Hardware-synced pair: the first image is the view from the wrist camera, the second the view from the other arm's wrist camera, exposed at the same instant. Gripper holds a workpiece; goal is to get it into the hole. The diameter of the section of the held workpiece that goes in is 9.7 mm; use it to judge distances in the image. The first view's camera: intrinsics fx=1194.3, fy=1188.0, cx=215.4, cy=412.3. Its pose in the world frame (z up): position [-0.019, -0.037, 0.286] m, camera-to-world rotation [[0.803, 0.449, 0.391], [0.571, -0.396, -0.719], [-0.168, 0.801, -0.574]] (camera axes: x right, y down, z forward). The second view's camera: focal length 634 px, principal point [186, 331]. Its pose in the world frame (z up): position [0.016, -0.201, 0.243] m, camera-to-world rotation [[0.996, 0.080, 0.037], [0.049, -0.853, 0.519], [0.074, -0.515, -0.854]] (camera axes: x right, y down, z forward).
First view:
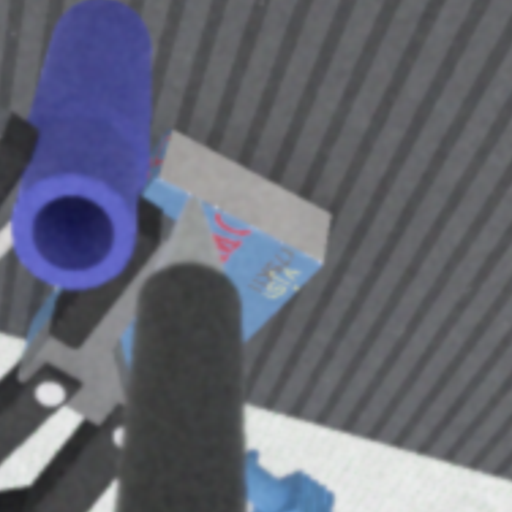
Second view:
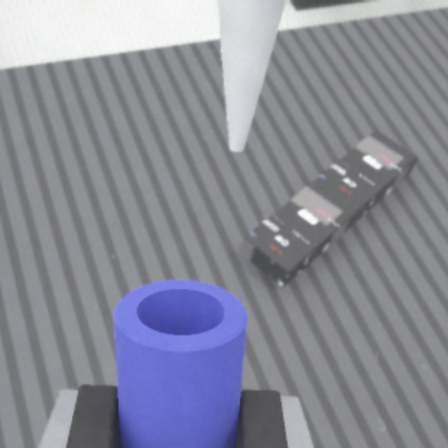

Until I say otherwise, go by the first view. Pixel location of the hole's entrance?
[73, 233]
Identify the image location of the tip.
[193, 204]
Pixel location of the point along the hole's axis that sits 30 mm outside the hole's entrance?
[57, 335]
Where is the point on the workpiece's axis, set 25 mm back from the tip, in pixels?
[188, 313]
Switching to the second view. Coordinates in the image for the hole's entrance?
[180, 310]
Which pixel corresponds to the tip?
[236, 148]
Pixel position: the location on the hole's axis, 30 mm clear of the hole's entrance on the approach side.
[186, 62]
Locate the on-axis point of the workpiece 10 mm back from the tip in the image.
[243, 75]
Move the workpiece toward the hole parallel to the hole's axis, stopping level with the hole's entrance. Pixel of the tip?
[229, 250]
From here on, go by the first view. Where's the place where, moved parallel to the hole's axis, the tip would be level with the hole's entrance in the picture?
[190, 160]
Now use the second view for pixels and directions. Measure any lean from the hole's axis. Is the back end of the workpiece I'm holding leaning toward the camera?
Yes.
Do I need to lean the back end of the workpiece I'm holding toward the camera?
No.
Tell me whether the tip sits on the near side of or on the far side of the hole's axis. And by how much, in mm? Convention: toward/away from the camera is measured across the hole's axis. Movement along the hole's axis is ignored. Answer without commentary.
Far side, 18 mm
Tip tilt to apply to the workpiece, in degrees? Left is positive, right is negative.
-2°
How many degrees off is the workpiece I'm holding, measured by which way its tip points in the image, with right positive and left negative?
-2°
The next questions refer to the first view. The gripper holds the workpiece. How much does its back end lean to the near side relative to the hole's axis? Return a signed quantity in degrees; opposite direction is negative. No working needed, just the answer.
-6
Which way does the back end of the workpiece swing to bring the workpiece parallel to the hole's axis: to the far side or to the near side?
Near side
